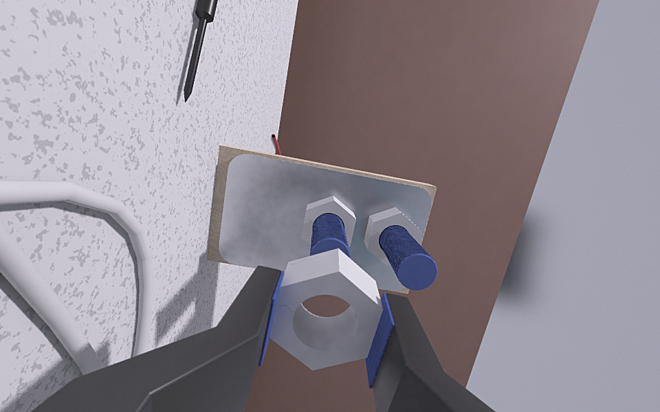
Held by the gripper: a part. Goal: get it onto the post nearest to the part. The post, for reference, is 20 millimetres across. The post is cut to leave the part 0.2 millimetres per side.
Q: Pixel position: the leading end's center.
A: [326, 293]

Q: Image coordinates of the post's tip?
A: [330, 257]

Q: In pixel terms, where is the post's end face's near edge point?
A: [329, 239]

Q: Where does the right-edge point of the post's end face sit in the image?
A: [349, 256]

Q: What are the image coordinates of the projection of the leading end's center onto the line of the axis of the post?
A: [332, 291]

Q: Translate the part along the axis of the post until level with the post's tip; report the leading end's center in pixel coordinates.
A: [325, 259]

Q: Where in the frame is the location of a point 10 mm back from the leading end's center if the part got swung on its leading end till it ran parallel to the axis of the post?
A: [326, 308]

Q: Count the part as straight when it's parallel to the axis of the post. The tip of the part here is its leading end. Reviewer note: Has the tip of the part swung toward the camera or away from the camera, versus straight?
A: The tip has swung 3° toward the camera.

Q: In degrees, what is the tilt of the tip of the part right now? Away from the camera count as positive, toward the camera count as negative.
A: -3°

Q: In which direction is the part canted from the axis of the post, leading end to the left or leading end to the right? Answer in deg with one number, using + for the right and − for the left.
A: 2

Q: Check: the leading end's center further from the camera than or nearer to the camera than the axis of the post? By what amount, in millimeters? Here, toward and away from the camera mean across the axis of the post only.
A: 0.6 mm further

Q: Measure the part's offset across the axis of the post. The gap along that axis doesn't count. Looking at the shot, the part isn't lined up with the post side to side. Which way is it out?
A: Left

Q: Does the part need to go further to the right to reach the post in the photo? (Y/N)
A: Y
